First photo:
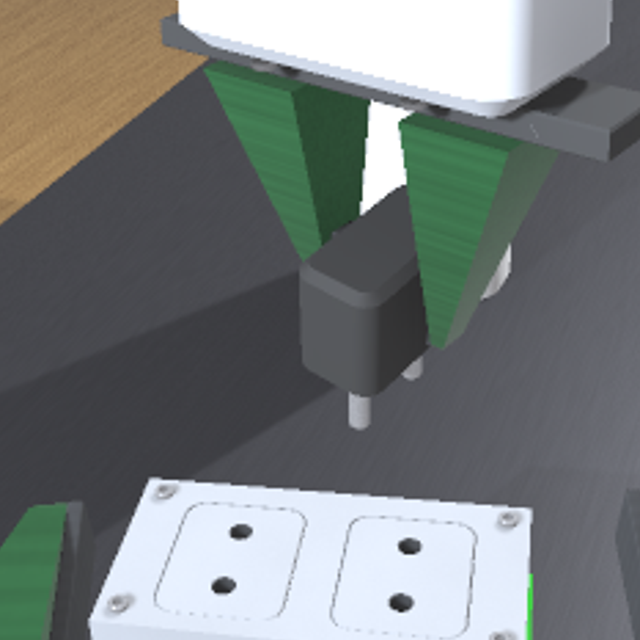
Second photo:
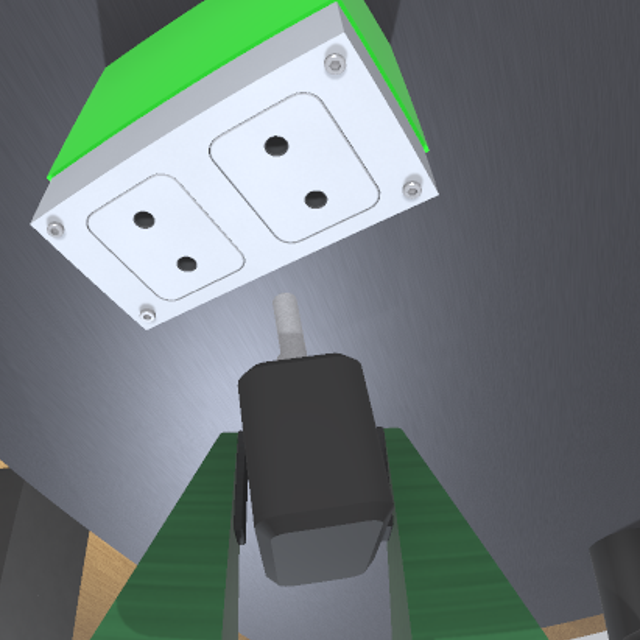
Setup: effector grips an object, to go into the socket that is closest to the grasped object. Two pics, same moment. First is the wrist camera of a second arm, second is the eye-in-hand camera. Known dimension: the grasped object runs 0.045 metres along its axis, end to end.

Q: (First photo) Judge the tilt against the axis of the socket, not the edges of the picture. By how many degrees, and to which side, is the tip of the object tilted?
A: 2° to the left
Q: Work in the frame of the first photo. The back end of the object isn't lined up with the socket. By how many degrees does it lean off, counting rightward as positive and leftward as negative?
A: +2°
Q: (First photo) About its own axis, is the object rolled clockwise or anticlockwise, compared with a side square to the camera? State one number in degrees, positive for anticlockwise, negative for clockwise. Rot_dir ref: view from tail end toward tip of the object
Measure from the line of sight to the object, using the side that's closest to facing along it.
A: -36
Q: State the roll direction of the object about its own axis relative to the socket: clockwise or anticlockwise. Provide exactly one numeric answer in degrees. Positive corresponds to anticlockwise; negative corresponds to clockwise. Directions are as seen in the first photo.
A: -30
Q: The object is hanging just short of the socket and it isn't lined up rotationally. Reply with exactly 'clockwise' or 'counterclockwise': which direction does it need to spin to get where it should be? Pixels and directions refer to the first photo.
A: counterclockwise
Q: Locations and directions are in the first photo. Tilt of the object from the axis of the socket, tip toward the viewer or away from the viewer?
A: away
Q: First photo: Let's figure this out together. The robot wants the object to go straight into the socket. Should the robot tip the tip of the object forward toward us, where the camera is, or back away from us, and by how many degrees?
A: Forward toward us, 10 degrees.
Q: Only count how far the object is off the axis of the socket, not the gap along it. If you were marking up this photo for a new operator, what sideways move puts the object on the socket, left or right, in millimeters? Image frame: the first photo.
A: Right, 3.6 mm
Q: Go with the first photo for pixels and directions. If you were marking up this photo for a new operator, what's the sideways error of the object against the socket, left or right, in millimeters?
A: Left, 3.6 mm
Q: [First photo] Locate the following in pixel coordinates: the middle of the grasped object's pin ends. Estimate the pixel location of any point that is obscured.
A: (385, 397)
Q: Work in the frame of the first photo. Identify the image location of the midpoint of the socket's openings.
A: (405, 573)
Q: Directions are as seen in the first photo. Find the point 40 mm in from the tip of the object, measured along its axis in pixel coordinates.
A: (388, 256)
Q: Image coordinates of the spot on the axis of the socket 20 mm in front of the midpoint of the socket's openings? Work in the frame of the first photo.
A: (404, 507)
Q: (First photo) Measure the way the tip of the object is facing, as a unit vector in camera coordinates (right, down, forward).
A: [0.04, 0.78, 0.62]
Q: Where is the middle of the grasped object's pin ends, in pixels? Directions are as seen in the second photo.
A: (285, 329)
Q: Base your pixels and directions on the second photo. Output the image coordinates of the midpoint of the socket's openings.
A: (296, 173)
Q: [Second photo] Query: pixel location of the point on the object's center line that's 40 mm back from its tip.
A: (319, 528)
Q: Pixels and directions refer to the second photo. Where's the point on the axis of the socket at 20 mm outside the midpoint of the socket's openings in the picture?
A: (298, 222)
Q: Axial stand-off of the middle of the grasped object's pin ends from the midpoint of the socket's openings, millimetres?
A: 50.5 mm
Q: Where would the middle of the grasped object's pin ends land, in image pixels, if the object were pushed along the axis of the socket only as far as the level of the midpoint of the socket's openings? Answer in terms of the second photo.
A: (285, 180)
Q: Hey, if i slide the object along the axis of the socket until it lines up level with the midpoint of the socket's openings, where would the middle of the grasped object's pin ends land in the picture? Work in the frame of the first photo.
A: (390, 573)
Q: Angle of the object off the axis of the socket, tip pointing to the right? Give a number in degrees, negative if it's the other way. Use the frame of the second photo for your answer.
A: -8
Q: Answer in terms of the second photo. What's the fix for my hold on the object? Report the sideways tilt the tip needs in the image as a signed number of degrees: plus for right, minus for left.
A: 8°
